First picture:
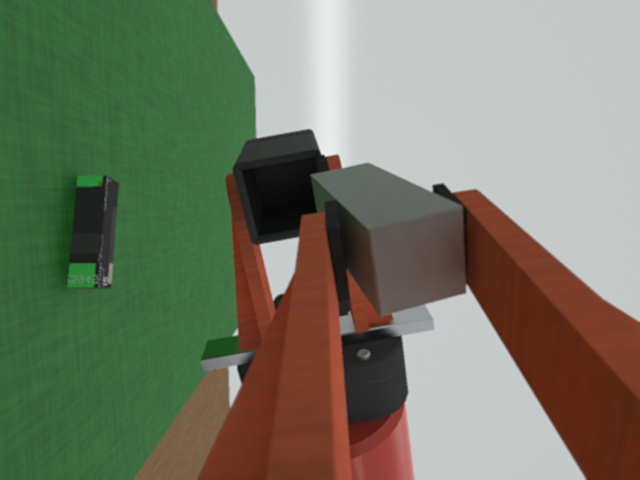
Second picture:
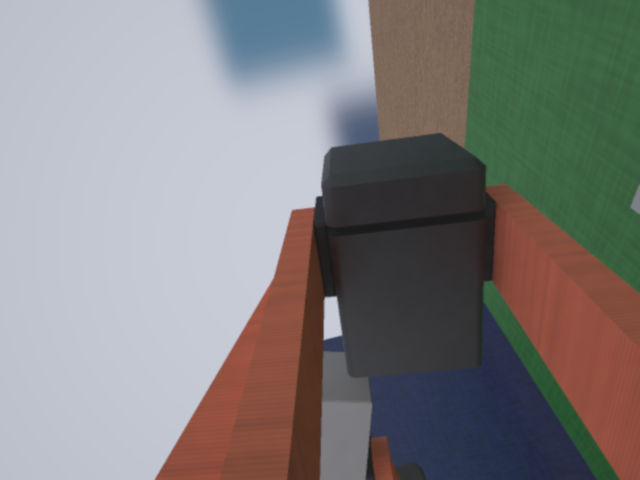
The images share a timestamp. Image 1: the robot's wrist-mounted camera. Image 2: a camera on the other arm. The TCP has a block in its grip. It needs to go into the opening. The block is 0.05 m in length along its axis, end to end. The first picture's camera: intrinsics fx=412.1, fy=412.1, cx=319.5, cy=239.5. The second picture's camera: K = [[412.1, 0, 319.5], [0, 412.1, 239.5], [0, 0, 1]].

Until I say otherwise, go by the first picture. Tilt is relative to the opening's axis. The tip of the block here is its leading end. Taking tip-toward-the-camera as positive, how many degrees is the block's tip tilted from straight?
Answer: -3 degrees
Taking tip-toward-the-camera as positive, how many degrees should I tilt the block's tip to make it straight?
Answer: 3 degrees
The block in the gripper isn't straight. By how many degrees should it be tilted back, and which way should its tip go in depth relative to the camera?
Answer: 3°, tip toward the camera
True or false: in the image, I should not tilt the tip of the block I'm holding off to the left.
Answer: True
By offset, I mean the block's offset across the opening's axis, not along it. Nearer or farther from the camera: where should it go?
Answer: farther
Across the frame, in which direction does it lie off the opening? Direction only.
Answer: right
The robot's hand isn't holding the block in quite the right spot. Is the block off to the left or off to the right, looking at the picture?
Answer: It's off to the right.
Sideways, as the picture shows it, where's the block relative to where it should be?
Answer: Too far right
